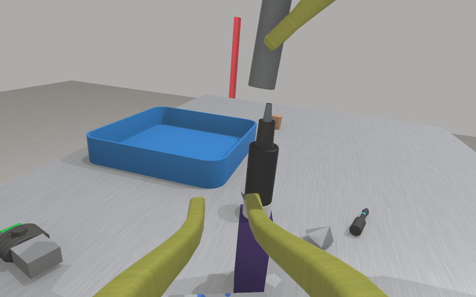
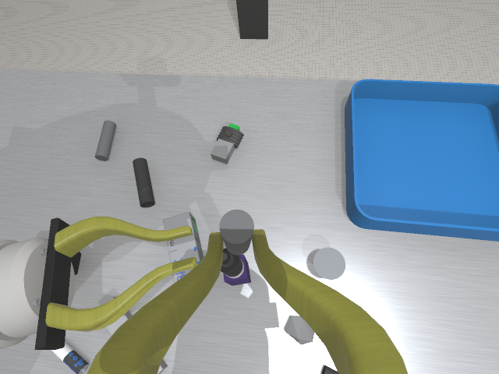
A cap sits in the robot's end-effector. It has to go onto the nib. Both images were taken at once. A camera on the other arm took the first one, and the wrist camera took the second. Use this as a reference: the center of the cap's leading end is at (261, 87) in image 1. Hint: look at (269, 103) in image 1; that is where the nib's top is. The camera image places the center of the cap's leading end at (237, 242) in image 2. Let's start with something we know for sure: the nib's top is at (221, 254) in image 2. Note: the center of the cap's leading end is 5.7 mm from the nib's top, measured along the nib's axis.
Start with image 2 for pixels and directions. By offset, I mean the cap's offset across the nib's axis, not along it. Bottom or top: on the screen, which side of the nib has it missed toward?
top

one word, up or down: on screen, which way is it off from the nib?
up

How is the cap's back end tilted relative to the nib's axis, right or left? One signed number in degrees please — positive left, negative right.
-6

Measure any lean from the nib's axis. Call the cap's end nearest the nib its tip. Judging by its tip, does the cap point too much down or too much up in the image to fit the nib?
up

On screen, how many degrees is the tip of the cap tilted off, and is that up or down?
4°, up
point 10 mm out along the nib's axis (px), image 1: (271, 83)
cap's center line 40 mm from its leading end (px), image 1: (276, 4)
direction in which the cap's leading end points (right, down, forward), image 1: [-0.16, 0.95, 0.28]
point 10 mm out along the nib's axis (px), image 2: (218, 251)
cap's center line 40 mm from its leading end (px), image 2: (236, 229)
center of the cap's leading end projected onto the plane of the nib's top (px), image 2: (238, 244)
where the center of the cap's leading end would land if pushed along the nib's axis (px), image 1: (260, 98)
